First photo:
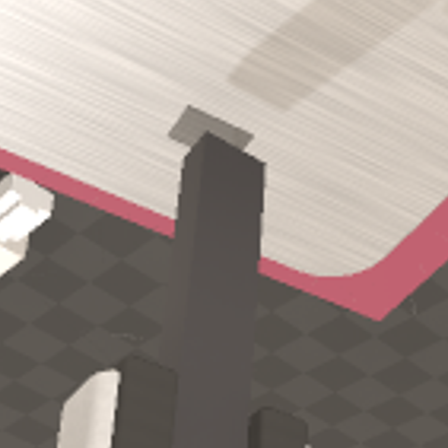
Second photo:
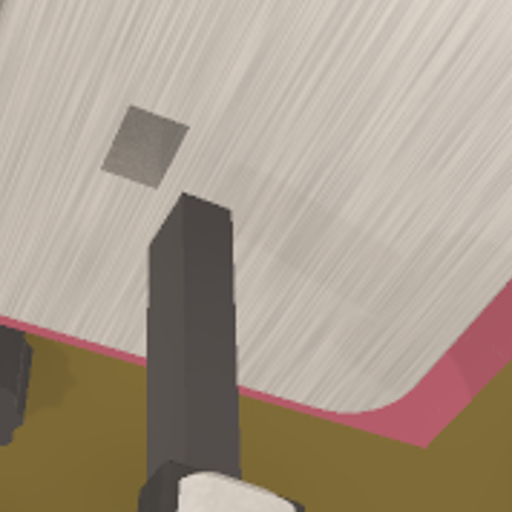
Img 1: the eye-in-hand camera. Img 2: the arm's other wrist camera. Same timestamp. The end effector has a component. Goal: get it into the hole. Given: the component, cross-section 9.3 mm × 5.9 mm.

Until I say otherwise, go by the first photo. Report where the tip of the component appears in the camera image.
(224, 160)

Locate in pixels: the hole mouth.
(210, 136)

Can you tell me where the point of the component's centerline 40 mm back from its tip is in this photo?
(201, 403)

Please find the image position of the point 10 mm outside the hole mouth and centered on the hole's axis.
(205, 188)

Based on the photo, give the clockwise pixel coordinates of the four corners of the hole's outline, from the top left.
(188, 104), (255, 135), (231, 165), (166, 136)

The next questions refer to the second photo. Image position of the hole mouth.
(144, 148)

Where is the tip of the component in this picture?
(189, 228)

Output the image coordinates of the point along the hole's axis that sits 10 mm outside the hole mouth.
(138, 213)

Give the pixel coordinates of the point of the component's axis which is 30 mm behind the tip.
(192, 448)

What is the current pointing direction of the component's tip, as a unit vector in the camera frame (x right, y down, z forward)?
[-0.06, -0.87, 0.50]

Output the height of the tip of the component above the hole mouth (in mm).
10 mm

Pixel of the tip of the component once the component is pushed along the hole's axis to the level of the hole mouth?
(193, 164)

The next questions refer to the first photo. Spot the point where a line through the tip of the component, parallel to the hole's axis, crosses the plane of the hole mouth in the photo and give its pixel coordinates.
(229, 108)

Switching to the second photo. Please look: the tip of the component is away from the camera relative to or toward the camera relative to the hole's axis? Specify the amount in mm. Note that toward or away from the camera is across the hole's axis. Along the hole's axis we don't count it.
away, 2 mm

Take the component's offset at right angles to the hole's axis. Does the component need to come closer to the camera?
Yes.

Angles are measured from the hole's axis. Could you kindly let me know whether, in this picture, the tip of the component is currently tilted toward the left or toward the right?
The tip is tilted toward the left.

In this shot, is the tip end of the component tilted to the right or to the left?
It's tilted to the left.

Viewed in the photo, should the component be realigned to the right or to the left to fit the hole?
Left

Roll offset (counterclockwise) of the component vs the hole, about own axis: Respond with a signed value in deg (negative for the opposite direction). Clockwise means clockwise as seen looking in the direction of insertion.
-3.8
